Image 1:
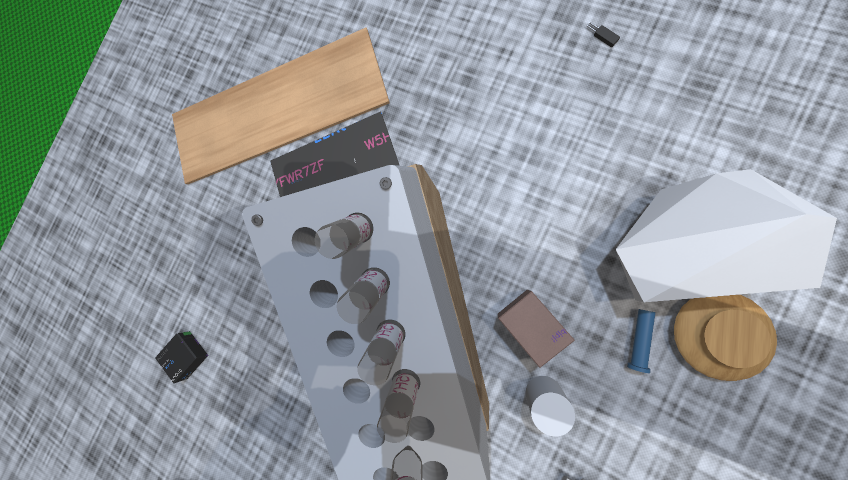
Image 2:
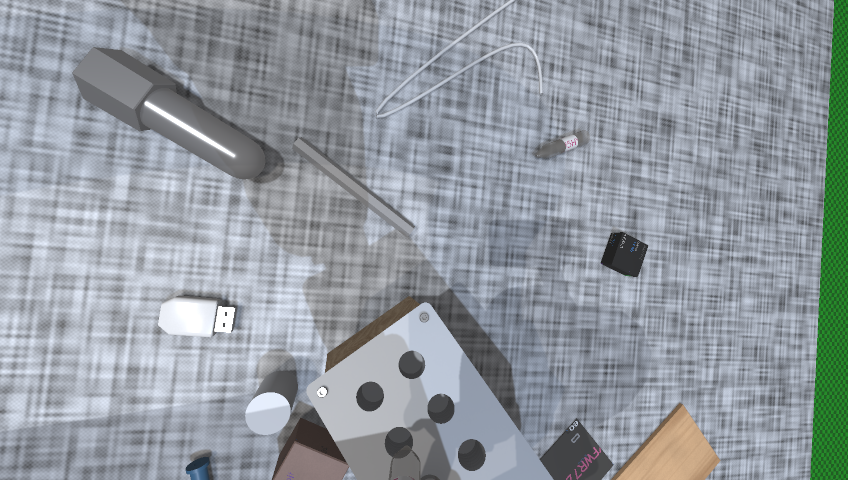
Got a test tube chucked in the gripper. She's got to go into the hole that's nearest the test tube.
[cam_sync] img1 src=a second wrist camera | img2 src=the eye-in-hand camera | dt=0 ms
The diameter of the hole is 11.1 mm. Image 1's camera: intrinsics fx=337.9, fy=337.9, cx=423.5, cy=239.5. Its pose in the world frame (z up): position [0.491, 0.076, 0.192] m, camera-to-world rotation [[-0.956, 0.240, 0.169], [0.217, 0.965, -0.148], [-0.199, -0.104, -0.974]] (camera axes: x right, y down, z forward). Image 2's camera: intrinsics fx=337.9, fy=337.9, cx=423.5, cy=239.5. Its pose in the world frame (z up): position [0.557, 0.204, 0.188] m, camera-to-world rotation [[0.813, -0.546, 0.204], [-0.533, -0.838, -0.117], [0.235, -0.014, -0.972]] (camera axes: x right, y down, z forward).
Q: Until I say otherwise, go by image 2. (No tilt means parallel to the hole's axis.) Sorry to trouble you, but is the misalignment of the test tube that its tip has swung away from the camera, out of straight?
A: No

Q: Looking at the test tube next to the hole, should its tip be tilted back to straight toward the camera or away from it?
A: Its tip should be tilted back away from the camera.
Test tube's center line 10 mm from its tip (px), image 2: [405, 466]
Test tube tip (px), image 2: [406, 448]
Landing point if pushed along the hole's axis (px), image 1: [412, 427]

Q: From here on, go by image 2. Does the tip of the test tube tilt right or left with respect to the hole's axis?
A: Right

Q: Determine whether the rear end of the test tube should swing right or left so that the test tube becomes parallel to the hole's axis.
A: Right
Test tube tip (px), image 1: [408, 449]
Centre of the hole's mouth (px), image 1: [420, 428]
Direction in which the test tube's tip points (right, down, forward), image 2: [-0.01, 0.02, 1.00]

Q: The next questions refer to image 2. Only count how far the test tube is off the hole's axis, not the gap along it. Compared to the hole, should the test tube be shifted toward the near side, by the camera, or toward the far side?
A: Toward the far side, 0.8 mm.

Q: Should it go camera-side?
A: No.
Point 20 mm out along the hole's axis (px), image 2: [398, 461]
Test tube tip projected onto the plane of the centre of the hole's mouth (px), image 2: [406, 440]

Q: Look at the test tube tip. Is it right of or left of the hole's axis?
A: Right
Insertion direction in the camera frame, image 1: [0.12, -0.19, 0.97]
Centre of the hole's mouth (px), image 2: [398, 442]

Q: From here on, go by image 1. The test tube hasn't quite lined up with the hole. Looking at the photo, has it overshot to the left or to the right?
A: It has overshot to the left.
